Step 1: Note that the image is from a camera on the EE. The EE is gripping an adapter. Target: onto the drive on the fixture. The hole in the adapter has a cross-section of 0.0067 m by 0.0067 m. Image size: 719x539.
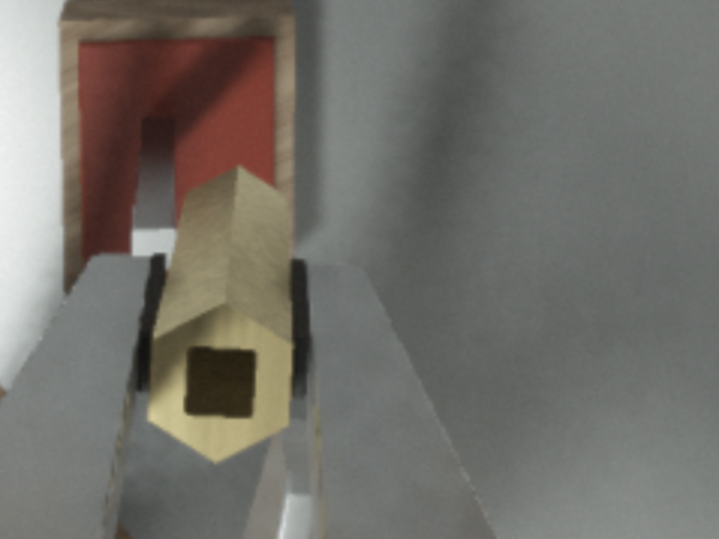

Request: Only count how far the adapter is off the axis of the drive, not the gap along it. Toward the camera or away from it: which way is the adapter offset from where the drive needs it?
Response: Toward
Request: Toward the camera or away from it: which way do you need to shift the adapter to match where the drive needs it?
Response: Away
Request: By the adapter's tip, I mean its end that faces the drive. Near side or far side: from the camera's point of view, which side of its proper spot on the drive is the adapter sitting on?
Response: Near side
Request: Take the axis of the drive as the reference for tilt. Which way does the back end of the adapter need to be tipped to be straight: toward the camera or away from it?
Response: The back end needs to be tipped away from the camera.
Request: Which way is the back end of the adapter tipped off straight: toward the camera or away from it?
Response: The back end is tipped toward the camera.
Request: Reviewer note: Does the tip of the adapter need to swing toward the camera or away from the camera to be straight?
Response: The tip needs to swing 7° toward the camera.
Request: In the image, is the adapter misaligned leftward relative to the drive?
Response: No
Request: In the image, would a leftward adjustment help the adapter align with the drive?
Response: Yes
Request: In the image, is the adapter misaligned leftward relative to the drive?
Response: No
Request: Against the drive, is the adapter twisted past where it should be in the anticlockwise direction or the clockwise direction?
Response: clockwise
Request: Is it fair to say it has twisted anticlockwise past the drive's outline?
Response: No
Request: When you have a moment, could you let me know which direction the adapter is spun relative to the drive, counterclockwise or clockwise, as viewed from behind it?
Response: Clockwise
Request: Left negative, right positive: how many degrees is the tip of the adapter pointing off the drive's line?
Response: 4°
